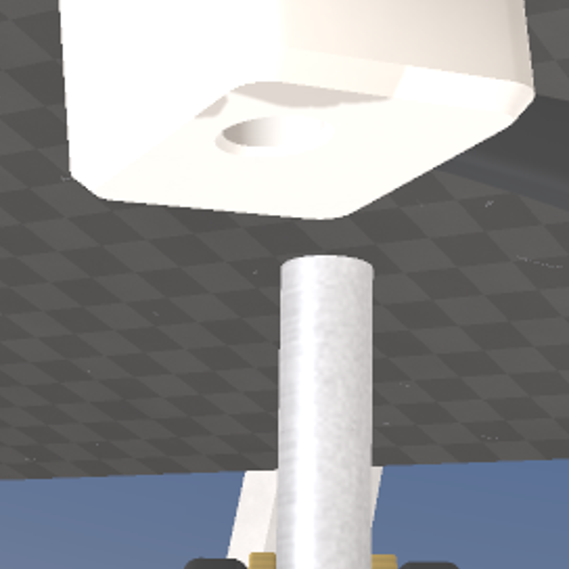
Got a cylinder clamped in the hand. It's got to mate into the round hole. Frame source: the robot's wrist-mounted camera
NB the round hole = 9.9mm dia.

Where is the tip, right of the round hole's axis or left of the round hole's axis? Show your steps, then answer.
Tip at (327, 268), round hole at (274, 137)
Gap along the axis ≈ 16.1 mm
Pushed straight in, it lands at (311, 98)
Its miss has a component of 40.2 px right
Scale that way ≈ 10.64 px/mm
Offset = 40.2 / 10.64 = 3.8 mm
Answer: right
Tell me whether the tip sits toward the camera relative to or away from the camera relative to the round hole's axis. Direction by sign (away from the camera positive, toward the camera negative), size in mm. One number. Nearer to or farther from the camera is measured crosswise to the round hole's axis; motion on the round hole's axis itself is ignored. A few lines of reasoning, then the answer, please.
Tip at (327, 268), round hole at (274, 137)
Gap along the axis ≈ 16.1 mm
Pushed straight in, it lands at (311, 98)
Its miss has a component of 35.4 px toward the camera
Scale that way ≈ 3.7 px/mm
Offset = 35.4 / 3.7 = 9.6 mm
Answer: -9.6
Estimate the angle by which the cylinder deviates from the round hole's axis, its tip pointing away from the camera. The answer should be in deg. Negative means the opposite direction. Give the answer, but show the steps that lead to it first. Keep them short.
If it were straight, the cylinder would be seen about 75° from end-on
It's seen about 74° from end-on
Its tail end leans 75 - 74 = 1° toward the camera, so its tip points away from the camera
Answer: 1
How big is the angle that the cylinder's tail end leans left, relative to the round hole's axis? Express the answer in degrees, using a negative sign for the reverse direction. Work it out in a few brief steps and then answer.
Tip at (327, 268)
20 mm back along its center line: (324, 489)
If it were straight, that would be at (347, 488)
The difference has a component of 23.3 px left
At about 11.46 px/mm, that's 23.3 / 11.46 = 2.0 mm
Its tail end leans asin(2.0 / 20) = 6° that way, so its tip points right
Answer: 6
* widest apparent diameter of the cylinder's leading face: 91 px
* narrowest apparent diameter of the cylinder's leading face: 25 px
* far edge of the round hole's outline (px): (276, 153)
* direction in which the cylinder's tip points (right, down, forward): [0.01, -0.98, 0.21]
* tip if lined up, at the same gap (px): (288, 298)
